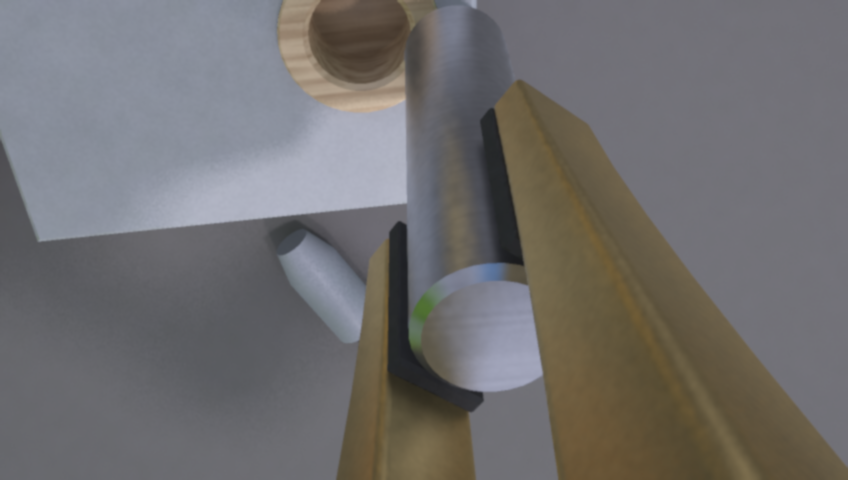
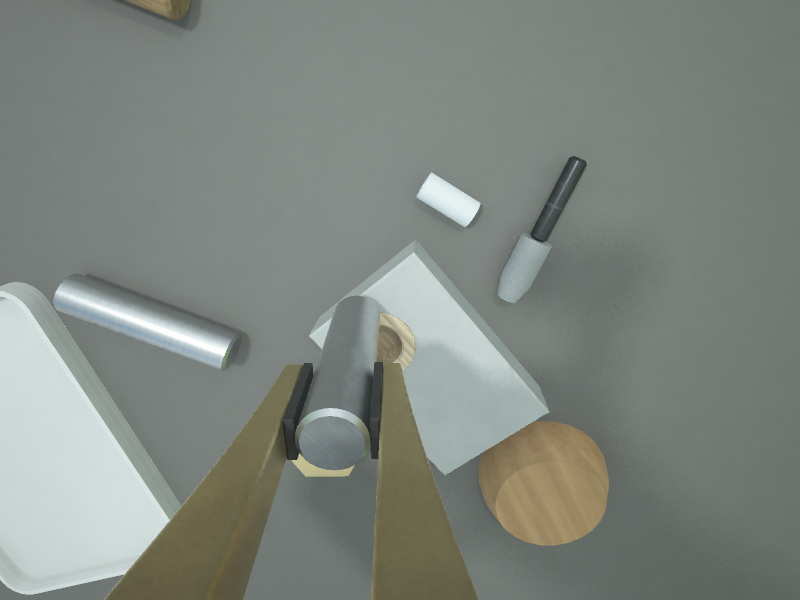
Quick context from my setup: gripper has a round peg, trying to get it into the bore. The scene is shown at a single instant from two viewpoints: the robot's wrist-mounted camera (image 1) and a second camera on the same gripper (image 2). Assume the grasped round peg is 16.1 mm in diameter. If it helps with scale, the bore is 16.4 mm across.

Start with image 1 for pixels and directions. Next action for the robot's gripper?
Swing the round peg's back end 2.9° to the right and 3.3° nearer to the camera, pivoting on its leading end. Move the round peg 14.6 mm to the left and 3.8 mm nearer to the camera. Then guide it straight in.
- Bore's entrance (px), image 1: (359, 37)
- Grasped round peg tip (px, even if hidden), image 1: (455, 52)
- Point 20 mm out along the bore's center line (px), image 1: (360, 82)
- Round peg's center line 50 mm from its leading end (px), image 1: (478, 228)
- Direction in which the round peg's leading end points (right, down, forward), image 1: [-0.02, -0.57, 0.82]
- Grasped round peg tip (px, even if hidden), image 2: (357, 316)
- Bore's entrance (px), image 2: (379, 346)
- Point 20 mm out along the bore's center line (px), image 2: (372, 375)
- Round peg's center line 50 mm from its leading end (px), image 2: (341, 394)
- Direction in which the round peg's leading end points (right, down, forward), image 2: [-0.01, -0.36, 0.93]
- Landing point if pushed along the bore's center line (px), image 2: (358, 312)
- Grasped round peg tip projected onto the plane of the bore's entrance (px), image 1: (453, 45)

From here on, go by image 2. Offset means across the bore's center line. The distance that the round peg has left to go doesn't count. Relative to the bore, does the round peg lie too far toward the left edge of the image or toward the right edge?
It lies too far toward the left edge.

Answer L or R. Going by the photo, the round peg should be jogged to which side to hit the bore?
R

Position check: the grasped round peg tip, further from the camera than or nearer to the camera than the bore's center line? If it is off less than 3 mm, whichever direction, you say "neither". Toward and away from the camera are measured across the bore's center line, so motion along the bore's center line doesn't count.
Nearer
